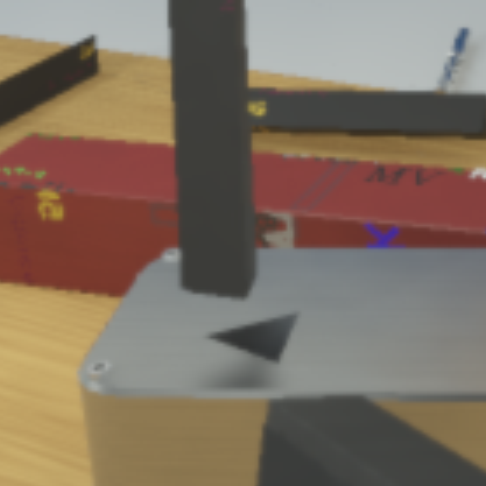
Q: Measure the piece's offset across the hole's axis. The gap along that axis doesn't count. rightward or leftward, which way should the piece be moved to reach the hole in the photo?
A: rightward

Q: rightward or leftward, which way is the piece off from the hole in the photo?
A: leftward

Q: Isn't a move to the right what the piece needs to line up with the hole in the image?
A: Yes

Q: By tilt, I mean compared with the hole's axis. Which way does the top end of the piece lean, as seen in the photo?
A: Right

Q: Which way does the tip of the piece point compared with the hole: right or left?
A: Left

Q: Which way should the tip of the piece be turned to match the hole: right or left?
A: Right

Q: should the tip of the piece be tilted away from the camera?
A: yes

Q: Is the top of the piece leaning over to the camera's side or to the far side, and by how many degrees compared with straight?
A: To the far side, 11 degrees.

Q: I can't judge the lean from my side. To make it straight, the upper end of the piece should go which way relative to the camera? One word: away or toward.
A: toward
